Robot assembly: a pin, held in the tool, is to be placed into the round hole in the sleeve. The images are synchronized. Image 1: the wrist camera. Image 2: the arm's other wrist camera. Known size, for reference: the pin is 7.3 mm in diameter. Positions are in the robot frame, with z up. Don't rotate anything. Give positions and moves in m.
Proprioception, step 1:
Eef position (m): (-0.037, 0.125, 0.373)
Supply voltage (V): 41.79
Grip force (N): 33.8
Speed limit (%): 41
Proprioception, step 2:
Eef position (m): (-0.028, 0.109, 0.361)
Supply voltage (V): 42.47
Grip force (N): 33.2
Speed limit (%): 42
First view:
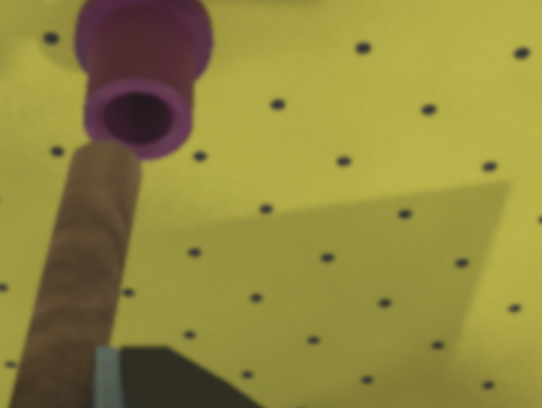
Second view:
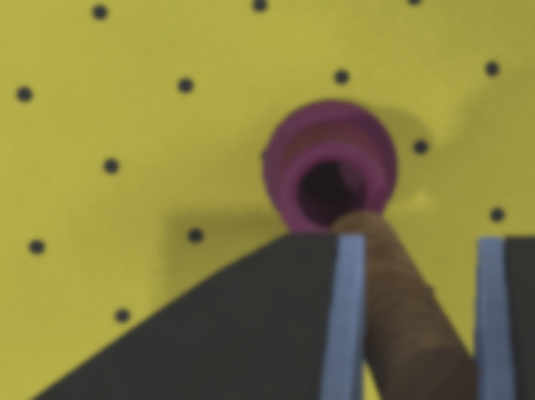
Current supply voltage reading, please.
42.47 V

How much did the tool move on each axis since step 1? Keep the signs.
(0.009, -0.016, -0.012)

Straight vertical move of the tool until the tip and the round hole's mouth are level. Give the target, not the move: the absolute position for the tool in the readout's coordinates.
(-0.028, 0.109, 0.351)

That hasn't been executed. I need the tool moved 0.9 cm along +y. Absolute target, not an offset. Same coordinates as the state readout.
(-0.028, 0.118, 0.361)
